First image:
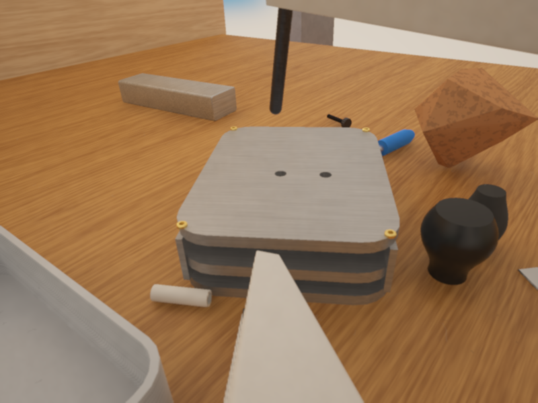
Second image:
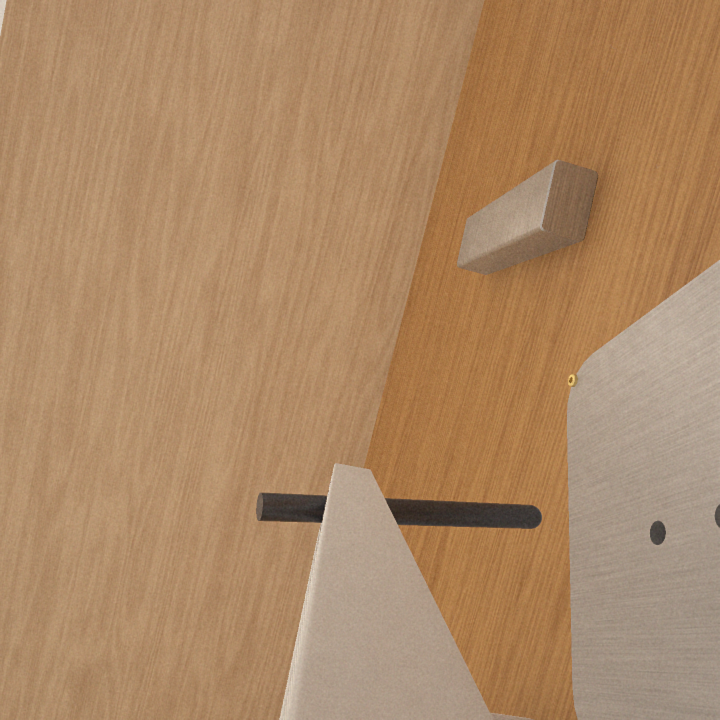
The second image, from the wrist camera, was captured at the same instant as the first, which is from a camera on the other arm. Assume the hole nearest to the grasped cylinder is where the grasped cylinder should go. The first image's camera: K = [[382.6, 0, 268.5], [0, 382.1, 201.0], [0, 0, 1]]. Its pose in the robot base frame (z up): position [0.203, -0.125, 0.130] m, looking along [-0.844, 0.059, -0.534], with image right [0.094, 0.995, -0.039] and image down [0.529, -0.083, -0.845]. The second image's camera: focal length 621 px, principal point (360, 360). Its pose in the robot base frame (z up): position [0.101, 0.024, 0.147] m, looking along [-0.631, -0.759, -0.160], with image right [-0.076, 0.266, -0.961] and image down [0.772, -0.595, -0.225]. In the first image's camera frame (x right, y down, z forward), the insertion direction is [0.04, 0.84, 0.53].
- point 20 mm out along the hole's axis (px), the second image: (588, 518)
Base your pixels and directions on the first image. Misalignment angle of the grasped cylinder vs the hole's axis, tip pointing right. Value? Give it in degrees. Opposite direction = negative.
-7
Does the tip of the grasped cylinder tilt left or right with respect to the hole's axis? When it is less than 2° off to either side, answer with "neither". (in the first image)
left
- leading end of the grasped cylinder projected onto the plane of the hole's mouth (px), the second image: (653, 540)
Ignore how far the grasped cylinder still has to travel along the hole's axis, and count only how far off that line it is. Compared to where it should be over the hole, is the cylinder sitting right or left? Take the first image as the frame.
left
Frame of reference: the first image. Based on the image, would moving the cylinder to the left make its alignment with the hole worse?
Yes
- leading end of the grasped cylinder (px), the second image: (539, 517)
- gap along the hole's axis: 33.0 mm
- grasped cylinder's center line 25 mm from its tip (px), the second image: (453, 513)
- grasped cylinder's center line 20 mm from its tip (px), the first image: (279, 73)
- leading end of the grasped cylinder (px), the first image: (275, 113)
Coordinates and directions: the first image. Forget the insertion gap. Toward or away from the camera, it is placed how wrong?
Too much toward the camera
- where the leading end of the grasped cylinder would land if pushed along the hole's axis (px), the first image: (276, 175)
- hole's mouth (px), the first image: (280, 173)
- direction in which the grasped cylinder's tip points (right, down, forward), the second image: [0.93, 0.12, 0.36]
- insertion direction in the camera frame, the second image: [0.96, 0.23, 0.16]
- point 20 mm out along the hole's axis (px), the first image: (279, 137)
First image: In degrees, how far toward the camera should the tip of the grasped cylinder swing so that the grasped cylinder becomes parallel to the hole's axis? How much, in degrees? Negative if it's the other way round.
+11
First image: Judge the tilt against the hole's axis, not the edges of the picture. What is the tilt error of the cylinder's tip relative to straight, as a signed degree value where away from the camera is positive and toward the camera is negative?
+11°
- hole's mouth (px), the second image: (657, 532)
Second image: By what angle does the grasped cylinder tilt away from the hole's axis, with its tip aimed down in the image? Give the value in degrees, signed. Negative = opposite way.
-7
